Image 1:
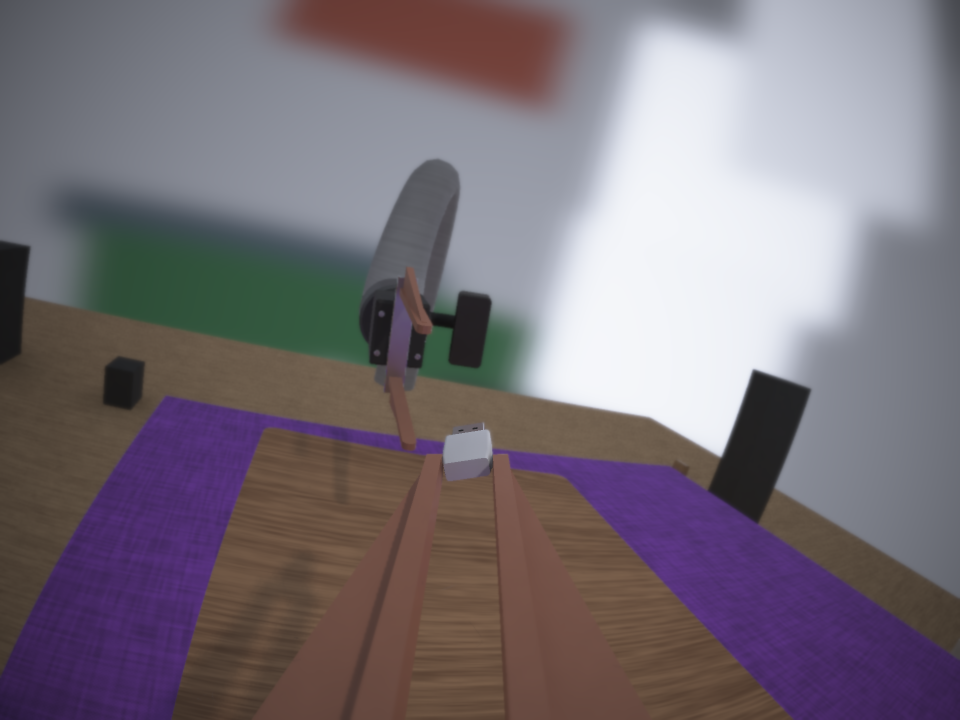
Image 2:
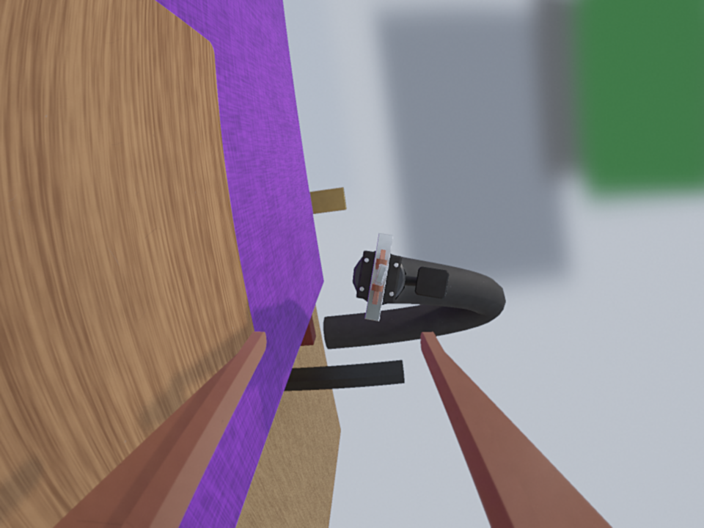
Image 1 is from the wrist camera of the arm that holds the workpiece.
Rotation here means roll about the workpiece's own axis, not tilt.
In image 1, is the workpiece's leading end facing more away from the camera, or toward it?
away
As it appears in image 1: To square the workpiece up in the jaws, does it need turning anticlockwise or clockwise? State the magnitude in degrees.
clockwise, 10°
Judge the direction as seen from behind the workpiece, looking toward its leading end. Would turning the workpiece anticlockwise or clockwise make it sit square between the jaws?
clockwise
